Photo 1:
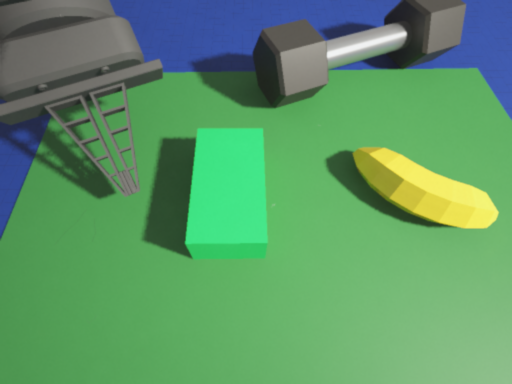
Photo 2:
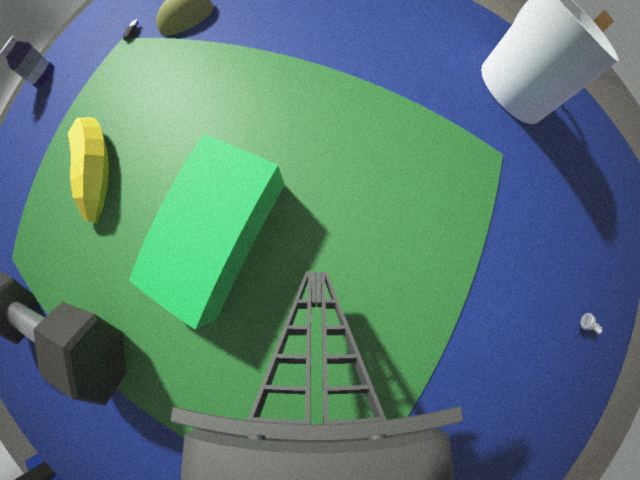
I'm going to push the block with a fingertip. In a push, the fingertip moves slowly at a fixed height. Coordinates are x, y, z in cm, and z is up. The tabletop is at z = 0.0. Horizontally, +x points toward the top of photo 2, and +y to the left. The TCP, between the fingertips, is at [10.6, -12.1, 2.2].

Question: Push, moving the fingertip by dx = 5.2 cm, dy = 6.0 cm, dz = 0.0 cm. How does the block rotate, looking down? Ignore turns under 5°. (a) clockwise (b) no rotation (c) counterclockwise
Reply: c

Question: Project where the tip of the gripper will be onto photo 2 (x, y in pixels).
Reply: [206, 173]

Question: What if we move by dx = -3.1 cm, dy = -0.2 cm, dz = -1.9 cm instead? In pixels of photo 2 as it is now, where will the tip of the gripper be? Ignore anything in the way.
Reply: [320, 329]

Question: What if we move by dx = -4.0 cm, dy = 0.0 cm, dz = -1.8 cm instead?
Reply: [316, 345]

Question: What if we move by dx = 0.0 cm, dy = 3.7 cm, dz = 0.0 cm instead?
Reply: [240, 273]

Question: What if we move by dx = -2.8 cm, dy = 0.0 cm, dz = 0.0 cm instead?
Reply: [316, 331]

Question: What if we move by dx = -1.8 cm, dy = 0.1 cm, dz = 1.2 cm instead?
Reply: [313, 316]
